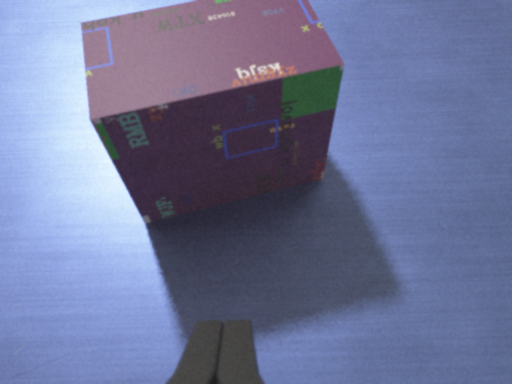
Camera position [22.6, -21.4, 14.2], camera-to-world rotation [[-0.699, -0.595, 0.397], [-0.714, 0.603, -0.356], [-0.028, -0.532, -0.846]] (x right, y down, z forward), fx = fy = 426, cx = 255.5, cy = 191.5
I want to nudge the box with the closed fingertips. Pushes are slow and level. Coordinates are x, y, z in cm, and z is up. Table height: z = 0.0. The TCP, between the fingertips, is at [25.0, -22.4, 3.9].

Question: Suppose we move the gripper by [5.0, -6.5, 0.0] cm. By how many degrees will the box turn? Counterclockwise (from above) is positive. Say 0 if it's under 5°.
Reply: 25

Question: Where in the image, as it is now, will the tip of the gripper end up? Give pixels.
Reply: [268, 90]

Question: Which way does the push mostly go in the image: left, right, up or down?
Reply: up

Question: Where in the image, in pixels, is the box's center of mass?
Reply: [216, 109]
